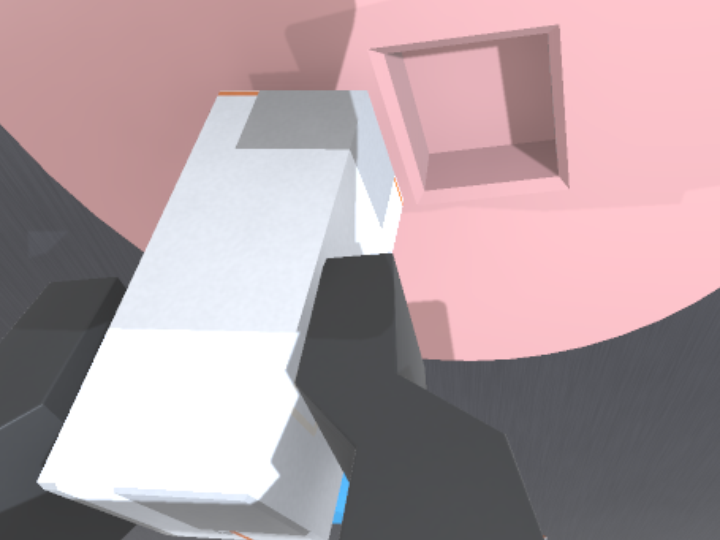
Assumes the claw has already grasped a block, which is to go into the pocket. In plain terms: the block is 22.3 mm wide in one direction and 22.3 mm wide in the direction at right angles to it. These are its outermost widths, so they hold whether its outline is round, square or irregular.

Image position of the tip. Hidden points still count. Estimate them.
(321, 148)
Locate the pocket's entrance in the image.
(479, 126)
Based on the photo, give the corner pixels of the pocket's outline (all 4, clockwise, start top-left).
(382, 59), (548, 38), (559, 182), (423, 196)
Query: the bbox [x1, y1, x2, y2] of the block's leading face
[226, 90, 400, 196]
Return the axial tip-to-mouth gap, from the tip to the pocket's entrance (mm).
2.8 mm
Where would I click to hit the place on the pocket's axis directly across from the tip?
(478, 136)
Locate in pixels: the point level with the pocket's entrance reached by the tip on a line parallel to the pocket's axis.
(324, 138)
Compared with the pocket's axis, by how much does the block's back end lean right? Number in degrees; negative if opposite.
-2
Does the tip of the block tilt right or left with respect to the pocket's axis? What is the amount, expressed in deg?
Right, 2 degrees
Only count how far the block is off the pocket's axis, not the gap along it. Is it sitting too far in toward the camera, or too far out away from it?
Too far out away from it
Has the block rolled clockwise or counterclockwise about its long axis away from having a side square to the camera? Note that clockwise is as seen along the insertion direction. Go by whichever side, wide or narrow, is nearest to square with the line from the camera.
Counterclockwise
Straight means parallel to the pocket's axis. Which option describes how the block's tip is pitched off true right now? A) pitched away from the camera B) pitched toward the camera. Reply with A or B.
B
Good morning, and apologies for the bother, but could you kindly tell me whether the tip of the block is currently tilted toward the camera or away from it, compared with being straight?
Toward
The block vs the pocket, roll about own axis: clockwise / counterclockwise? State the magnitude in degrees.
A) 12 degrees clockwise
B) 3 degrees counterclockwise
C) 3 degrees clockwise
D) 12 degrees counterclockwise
C
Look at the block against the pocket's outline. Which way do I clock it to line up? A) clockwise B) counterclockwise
B
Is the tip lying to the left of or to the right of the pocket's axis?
Left
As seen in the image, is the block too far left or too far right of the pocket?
Too far left
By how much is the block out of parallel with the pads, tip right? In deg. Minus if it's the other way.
9
